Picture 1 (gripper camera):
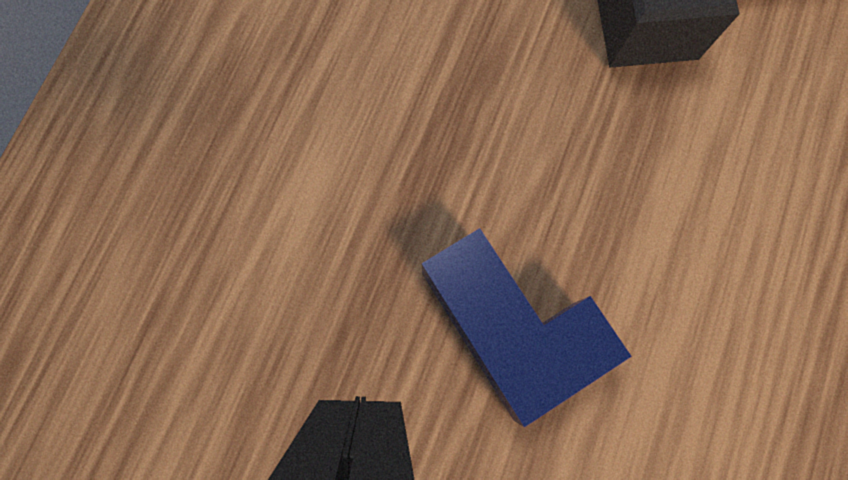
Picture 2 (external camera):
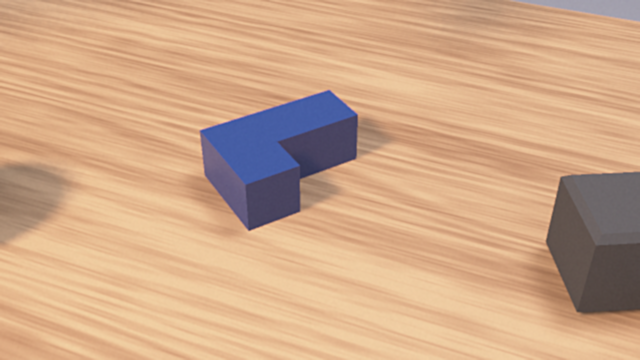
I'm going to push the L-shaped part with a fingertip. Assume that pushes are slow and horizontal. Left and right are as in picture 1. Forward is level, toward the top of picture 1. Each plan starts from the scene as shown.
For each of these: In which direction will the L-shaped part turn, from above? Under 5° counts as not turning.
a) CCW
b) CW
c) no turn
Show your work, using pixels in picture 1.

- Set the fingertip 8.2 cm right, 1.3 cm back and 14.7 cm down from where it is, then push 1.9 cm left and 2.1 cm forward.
Center of mass: (515, 330)
Path: (605, 422) to (554, 367)
Looking along the push, its line passes 0.1 cm right of the center of mass.
That leaves almost no lever to turn it.
Answer: c

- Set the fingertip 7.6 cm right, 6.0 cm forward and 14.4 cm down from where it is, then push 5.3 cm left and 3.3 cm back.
Center of mass: (515, 330)
Path: (581, 243) to (456, 322)
Looking along the push, its line passes 1.6 cm right of the center of mass.
Pushing on the right turns it counterclockwise.
Answer: a

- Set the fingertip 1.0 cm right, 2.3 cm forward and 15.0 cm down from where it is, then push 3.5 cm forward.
Center of mass: (515, 330)
Path: (426, 331) to (424, 249)
Looking along the push, its line passes 3.7 cm left of the center of mass.
Pushing on the left turns it clockwise.
Answer: b

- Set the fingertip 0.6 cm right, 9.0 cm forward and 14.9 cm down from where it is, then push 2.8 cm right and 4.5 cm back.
Center of mass: (515, 330)
Path: (416, 177) to (481, 278)
The line of the push goes through the center of mass.
That leaves almost no lever to turn it.
Answer: c

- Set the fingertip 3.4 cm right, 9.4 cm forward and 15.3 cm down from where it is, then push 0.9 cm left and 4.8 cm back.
Center of mass: (515, 330)
Path: (478, 173) to (460, 278)
Looking along the push, its line passes 2.6 cm right of the center of mass.
Pushing on the right turns it counterclockwise.
Answer: a

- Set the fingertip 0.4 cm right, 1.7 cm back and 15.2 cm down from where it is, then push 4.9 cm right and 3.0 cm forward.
Center of mass: (515, 330)
Path: (410, 433) to (528, 357)
Looking along the push, its line passes 1.2 cm right of the center of mass.
Pushing on the right turns it counterclockwise.
Answer: a

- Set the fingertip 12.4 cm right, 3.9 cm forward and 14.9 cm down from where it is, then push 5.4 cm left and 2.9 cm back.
Center of mass: (515, 330)
Path: (695, 294) to (570, 363)
Looking along the push, its line passes 2.3 cm left of the center of mass.
Pushing on the left turns it clockwise.
Answer: b

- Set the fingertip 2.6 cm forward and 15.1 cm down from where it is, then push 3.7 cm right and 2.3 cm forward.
Center of mass: (515, 330)
Path: (401, 326) to (488, 272)
Looking along the push, its line passes 2.6 cm left of the center of mass.
Pushing on the left turns it clockwise.
Answer: b
